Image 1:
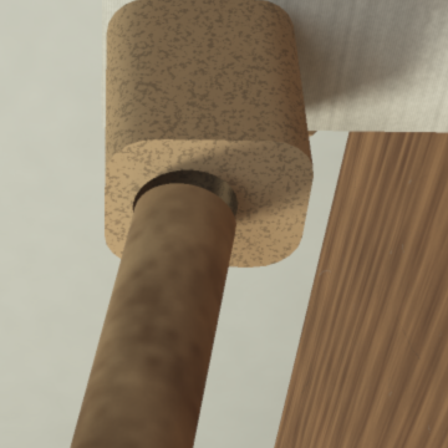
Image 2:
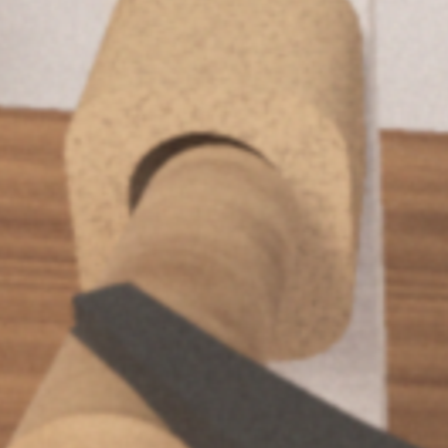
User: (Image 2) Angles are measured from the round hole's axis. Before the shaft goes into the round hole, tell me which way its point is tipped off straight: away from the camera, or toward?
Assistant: Away
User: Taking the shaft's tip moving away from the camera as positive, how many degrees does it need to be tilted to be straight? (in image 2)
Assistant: -11°
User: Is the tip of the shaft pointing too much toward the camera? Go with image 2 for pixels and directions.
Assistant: No
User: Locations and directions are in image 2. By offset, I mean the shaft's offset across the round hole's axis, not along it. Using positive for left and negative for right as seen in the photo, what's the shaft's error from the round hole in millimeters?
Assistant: -2.0 mm
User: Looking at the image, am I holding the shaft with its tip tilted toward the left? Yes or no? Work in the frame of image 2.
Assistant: No
